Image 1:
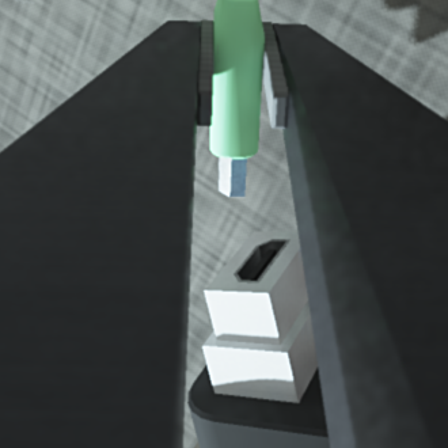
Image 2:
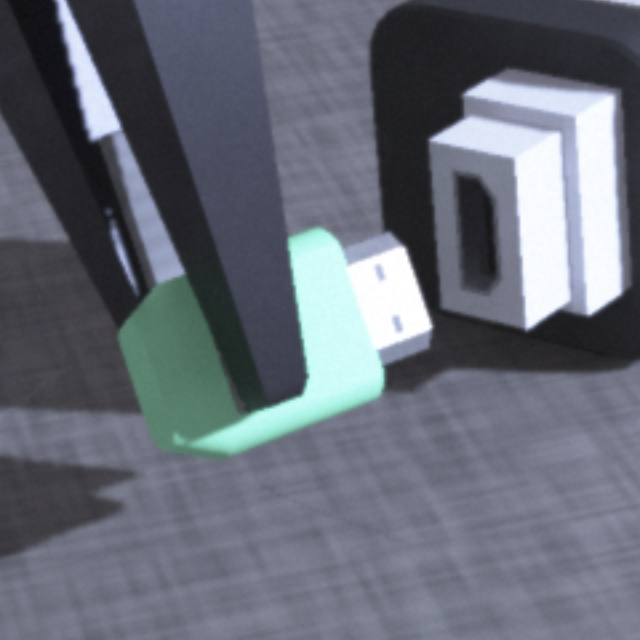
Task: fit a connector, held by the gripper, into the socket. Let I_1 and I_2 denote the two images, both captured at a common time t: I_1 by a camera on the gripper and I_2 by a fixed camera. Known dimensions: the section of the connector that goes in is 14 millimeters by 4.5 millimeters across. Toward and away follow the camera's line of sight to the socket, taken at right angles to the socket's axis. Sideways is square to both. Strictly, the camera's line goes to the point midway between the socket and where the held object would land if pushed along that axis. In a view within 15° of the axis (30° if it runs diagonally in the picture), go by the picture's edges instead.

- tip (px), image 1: (231, 178)
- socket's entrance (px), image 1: (260, 260)
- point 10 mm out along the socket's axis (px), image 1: (248, 210)
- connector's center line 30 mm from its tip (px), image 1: (238, 22)
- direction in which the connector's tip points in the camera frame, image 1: [-0.03, 0.94, 0.33]
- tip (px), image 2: (408, 289)
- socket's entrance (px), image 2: (477, 234)
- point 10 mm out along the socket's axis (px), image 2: (428, 265)
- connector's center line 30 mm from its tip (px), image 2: (190, 371)
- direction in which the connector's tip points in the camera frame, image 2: [0.80, -0.25, 0.54]
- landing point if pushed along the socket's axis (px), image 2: (491, 237)
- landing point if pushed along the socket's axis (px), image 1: (250, 259)
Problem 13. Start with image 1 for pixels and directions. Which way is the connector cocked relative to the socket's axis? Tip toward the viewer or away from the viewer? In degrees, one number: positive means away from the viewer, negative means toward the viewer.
9
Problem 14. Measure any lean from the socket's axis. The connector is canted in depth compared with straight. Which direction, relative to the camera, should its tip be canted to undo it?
Toward the camera
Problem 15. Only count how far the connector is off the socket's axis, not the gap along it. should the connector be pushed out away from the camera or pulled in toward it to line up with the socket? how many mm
pulled in toward the camera, 1 mm
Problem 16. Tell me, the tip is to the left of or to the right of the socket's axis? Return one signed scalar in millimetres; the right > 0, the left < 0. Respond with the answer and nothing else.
-2
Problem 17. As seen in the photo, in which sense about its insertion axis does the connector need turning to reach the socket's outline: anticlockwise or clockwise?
clockwise
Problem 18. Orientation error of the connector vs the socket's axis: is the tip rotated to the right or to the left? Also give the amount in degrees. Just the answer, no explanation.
left, 14 degrees
